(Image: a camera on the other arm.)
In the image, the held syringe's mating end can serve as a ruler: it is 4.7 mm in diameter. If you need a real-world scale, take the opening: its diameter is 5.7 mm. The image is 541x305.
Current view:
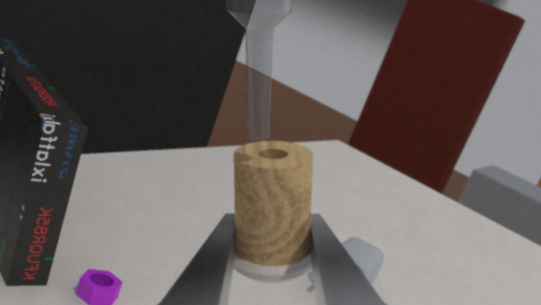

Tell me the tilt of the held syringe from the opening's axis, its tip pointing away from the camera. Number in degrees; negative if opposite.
0.2

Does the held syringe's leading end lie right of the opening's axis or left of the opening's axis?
left

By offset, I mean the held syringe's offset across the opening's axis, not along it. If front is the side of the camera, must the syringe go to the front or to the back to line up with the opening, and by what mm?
To the back, 4.4 mm.

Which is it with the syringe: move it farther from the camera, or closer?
Move it farther from the camera, 4.4 mm.
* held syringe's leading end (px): (258, 137)
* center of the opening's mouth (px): (273, 153)
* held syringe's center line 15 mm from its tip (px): (259, 54)
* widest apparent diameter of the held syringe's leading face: 21 px
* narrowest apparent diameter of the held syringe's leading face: 7 px
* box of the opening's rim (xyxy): [258, 148, 288, 159]
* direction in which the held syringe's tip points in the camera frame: [-0.03, 0.90, 0.44]
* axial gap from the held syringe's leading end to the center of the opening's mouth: 4.8 mm
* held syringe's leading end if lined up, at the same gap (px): (273, 130)
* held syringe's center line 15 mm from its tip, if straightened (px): (258, 54)
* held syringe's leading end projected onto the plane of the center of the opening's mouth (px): (258, 161)
